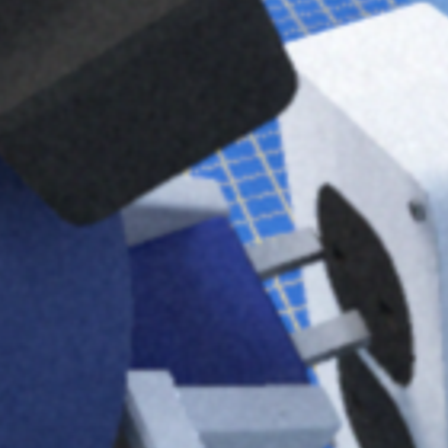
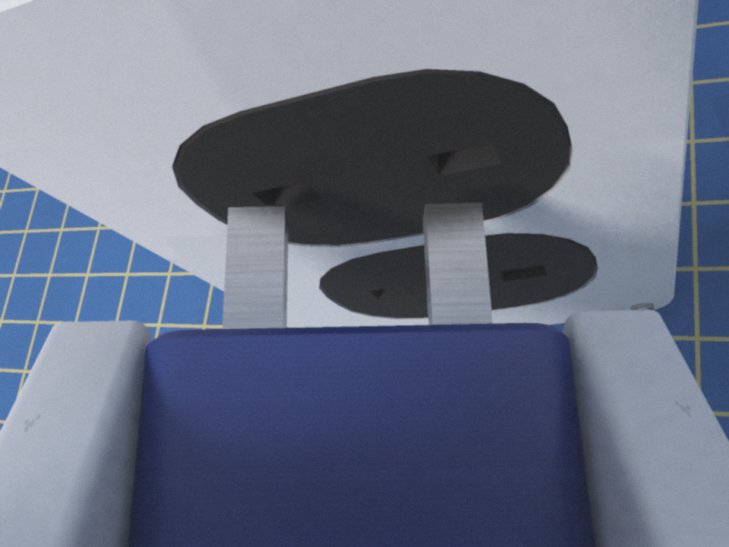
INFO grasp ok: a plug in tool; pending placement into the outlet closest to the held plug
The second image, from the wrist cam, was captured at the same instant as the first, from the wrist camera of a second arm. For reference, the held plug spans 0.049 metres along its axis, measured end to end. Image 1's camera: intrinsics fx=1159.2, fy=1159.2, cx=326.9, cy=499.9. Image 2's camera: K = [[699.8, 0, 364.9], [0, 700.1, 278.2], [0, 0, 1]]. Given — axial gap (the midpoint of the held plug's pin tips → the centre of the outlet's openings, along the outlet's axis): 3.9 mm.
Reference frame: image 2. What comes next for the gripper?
Roll the plug 21° counterclockwise, as seen from its tail end. Shift the plug 2 mm right. Then slide it straight in.

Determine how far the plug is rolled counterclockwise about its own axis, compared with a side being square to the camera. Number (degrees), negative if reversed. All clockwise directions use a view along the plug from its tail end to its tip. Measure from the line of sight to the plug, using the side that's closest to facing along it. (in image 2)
0
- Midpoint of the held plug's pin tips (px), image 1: x=340, y=284
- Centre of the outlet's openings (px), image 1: x=362, y=285
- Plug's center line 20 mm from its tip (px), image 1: x=247, y=317
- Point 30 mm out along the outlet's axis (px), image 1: x=222, y=336
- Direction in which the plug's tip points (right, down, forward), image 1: [0.91, -0.36, 0.21]
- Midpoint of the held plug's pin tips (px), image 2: x=355, y=208
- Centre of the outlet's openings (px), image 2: x=372, y=178
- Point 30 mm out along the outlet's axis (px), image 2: x=379, y=440
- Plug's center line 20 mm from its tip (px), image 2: x=358, y=381
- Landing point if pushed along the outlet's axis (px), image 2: x=354, y=178
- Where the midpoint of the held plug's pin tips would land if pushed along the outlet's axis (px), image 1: x=358, y=277

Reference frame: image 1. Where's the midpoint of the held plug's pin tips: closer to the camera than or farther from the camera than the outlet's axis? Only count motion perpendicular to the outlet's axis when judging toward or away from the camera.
Farther

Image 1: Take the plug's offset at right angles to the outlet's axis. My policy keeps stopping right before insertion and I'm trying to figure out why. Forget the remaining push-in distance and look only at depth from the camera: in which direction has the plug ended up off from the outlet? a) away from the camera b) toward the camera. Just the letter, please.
a
